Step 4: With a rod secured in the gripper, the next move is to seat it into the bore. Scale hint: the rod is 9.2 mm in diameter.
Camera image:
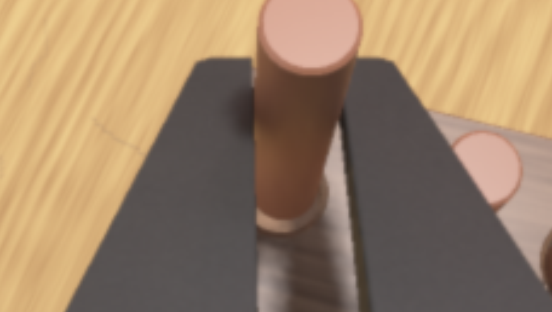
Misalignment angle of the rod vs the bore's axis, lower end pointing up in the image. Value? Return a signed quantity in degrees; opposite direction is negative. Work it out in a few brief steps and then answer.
Lower end at (283, 188)
50 mm back along its center line: (305, 53)
If it were straight, that would be at (305, 54)
The difference has a component of 0.5 px up in the image
At about 10.07 px/mm, that's 0.5 / 10.07 = 0.0 mm
Its rear end leans asin(0.0 / 50) = 0° that way
Answer: 0
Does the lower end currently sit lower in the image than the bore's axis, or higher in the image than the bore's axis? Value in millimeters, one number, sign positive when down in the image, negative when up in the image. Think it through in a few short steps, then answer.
Lower end at (283, 188), bore at (281, 191)
Gap along the axis ≈ 5.5 mm
Pushed straight in, it lands at (281, 197)
Its miss has a component of 6.3 px down in the image
Scale that way ≈ 6.85 px/mm
Offset = 6.3 / 6.85 = 0.9 mm
Answer: 0.9
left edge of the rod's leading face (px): (253, 188)
